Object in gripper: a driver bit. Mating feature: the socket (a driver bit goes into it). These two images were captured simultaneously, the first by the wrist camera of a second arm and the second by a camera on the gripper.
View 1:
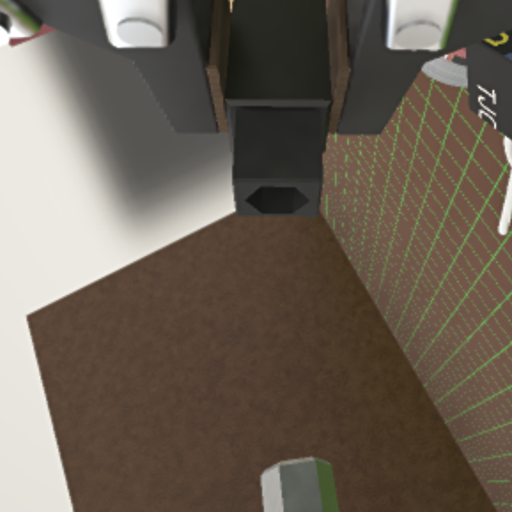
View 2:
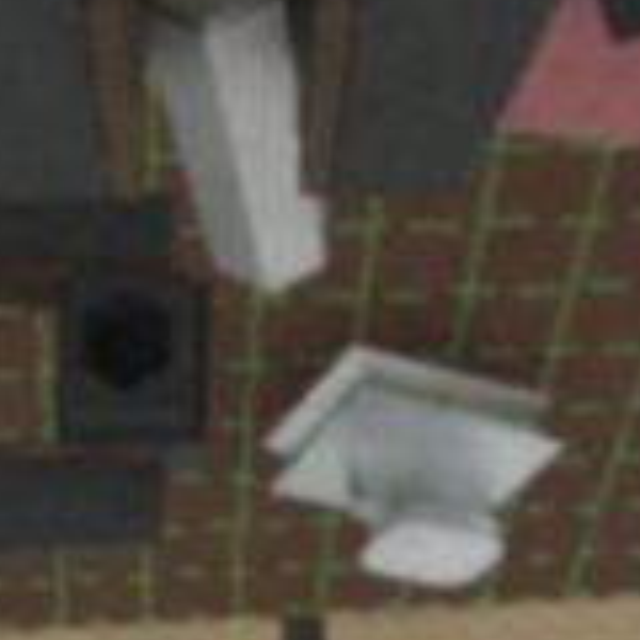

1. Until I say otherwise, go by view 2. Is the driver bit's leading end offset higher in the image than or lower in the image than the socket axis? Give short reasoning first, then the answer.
Tip at (270, 238), socket at (124, 339)
Gap along the axis ≈ 28.3 mm
Pushed straight in, it lands at (264, 313)
Its miss has a component of 26.4 px up in the image
Scale that way ≈ 12.15 px/mm
Offset = 26.4 / 12.15 = 2.2 mm
Answer: Higher
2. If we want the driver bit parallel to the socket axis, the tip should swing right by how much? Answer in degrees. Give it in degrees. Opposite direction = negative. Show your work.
Tip at (270, 238)
30 mm back along its center line: (225, 36)
If it were straight, that would be at (281, 109)
The difference has a component of 56.0 px left
At about 19.56 px/mm, that's 56.0 / 19.56 = 2.9 mm
Its back end leans asin(2.9 / 30) = 6° that way, so its tip points right
Answer: -6
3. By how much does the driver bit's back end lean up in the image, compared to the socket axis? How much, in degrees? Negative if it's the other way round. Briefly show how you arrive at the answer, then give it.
Tip at (270, 238)
30 mm back along its center line: (225, 36)
If it were straight, that would be at (281, 109)
The difference has a component of 74.6 px up in the image
At about 18.61 px/mm, that's 74.6 / 18.61 = 4.0 mm
Its back end leans asin(4.0 / 30) = 8° that way, so its tip points down in the image
Answer: 8
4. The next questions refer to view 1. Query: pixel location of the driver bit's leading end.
(295, 465)
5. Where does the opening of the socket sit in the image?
(277, 200)
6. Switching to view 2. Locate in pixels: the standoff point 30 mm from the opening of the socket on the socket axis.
(97, 264)
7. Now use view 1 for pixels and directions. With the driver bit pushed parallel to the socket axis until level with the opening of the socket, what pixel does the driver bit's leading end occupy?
(293, 236)
